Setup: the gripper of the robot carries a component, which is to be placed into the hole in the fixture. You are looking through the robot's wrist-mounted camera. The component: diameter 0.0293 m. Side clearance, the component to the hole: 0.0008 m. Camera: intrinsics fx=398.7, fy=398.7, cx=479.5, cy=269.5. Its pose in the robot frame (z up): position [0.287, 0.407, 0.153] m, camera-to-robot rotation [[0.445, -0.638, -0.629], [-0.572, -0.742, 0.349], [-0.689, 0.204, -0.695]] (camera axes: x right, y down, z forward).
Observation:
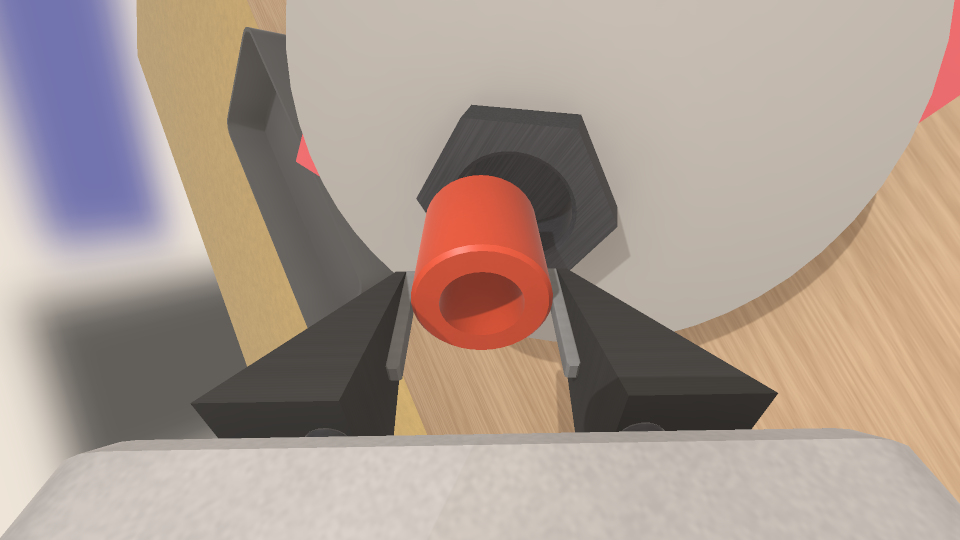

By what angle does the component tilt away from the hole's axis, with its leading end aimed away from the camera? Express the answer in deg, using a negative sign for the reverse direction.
7

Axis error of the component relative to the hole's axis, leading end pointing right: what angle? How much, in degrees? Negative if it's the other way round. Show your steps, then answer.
Leading end at (480, 226)
30 mm back along its center line: (481, 303)
If it were straight, that would be at (444, 304)
The difference has a component of 34.4 px right
At about 4.81 px/mm, that's 34.4 / 4.81 = 7.2 mm
Its back end leans asin(7.2 / 30) = 14° that way, so its leading end points left
So: -14

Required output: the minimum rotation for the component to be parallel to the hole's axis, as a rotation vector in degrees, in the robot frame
[-13, -7, -5]

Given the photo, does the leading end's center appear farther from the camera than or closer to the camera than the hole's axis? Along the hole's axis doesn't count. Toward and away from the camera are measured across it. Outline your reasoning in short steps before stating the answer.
Leading end at (480, 226), hole at (511, 211)
Gap along the axis ≈ 4.0 mm
Pushed straight in, it lands at (484, 218)
Its miss has a component of 17.0 px farther from the camera
Scale that way ≈ 3.12 px/mm
Offset = 17.0 / 3.12 = 5.4 mm
So: Farther

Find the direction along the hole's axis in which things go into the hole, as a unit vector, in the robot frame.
[0.04, 0.58, -0.82]

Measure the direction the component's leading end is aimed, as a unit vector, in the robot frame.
[-0.10, 0.74, -0.67]
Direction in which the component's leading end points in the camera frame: [-0.01, -0.62, 0.79]
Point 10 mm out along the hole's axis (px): (504, 232)
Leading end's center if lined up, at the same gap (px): (508, 220)
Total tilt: 15°
